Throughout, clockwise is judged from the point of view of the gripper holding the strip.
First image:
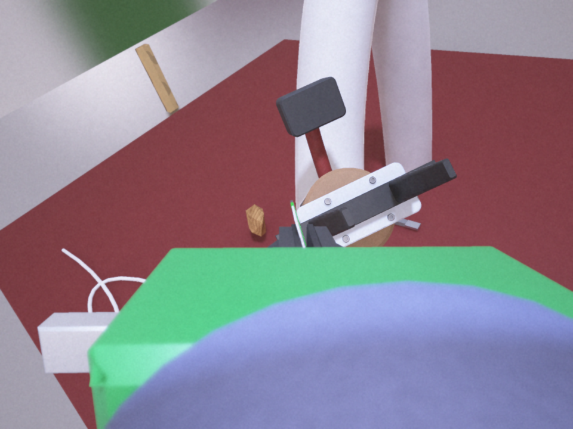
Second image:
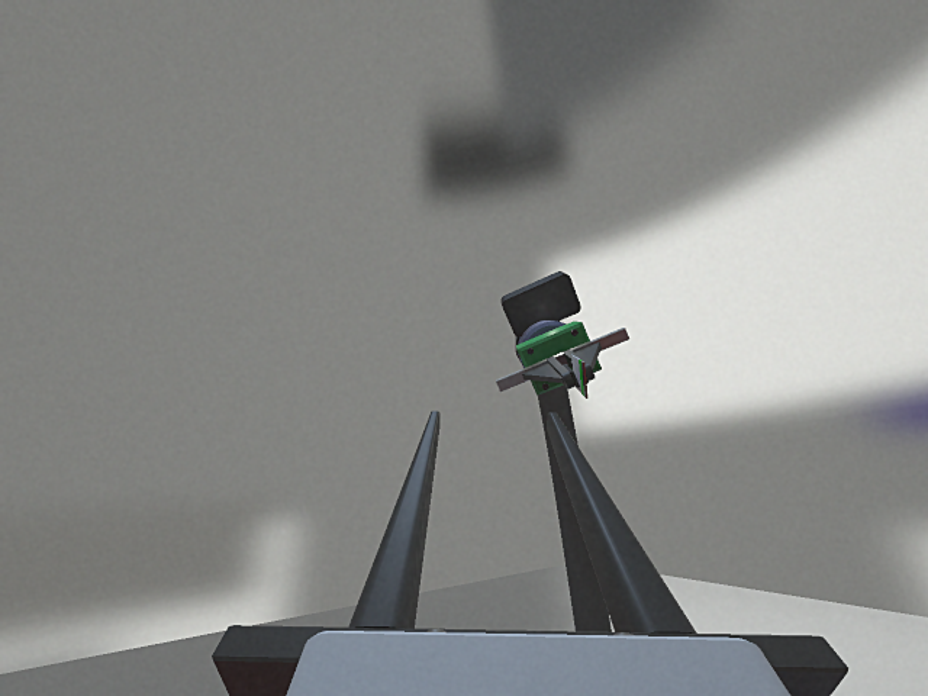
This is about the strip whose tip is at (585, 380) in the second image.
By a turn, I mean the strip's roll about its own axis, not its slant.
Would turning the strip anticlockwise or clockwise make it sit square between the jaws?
clockwise
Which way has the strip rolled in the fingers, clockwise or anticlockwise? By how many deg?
anticlockwise, 17.1°
